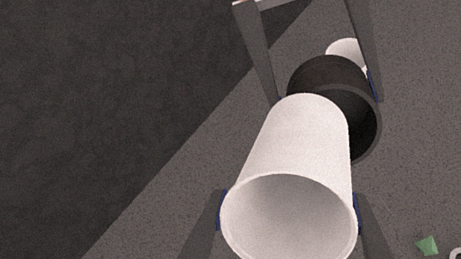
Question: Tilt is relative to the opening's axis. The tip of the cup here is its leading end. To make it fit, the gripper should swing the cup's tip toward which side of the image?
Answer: Left

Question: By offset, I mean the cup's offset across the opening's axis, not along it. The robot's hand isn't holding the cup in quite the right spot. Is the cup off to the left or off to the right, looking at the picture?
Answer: It's off to the left.

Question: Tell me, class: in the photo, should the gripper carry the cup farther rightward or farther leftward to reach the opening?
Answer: It should carry it farther rightward.

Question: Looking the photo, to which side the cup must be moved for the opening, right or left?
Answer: Right
